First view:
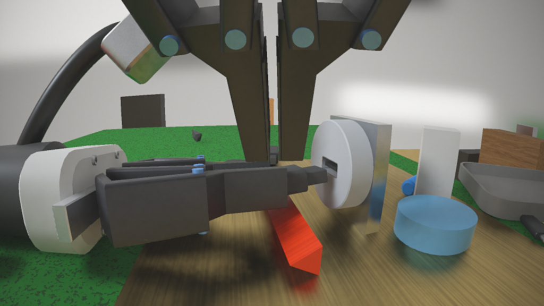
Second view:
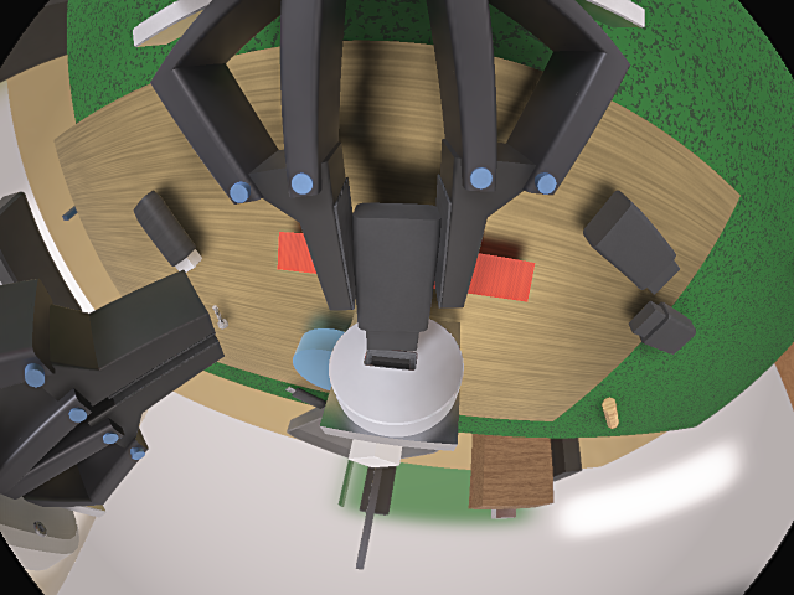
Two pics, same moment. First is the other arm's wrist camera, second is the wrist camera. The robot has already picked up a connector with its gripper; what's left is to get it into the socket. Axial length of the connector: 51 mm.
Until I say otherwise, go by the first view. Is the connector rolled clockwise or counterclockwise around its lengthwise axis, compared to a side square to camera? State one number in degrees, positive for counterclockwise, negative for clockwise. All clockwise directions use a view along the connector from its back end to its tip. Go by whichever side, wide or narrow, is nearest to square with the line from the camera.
-12

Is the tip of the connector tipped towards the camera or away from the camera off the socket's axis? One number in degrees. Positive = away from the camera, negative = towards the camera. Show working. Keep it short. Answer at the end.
If it were straight, the connector would be seen about 65° from end-on
It's seen about 70° from end-on
Its back end leans 70 - 65 = 5° away from the camera, so its tip points towards the camera
So: -5

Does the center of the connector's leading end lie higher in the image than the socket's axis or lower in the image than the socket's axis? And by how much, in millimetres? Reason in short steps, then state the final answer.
Tip at (321, 173), socket at (329, 166)
Gap along the axis ≈ 4.8 mm
Pushed straight in, it lands at (328, 172)
Its miss has a component of 6.0 px down in the image
Scale that way ≈ 1.76 px/mm
Offset = 6.0 / 1.76 = 3.4 mm
So: lower, 3.4 mm

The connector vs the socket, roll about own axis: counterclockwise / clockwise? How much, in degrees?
counterclockwise, 8 degrees

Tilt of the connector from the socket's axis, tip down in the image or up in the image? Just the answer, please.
up

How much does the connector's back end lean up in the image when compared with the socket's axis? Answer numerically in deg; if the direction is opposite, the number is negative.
-5

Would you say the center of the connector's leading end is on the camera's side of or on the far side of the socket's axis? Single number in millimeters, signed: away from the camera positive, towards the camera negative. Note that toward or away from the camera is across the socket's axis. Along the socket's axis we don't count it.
1.2
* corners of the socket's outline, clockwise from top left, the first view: (322, 156), (337, 164), (336, 178), (321, 168)
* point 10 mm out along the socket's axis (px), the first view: (313, 167)
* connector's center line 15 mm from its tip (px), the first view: (295, 177)
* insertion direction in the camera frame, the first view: [0.97, -0.05, 0.25]
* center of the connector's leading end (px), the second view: (391, 343)
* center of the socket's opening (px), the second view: (390, 358)
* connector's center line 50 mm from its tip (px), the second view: (396, 214)
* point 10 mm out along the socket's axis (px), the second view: (389, 343)
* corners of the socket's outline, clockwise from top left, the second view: (368, 347), (416, 353), (414, 370), (364, 364)
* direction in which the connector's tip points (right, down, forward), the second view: [-0.03, 0.78, 0.62]
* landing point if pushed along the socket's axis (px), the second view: (392, 351)

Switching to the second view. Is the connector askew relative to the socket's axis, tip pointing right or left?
left

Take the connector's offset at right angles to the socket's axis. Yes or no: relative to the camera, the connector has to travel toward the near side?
Yes
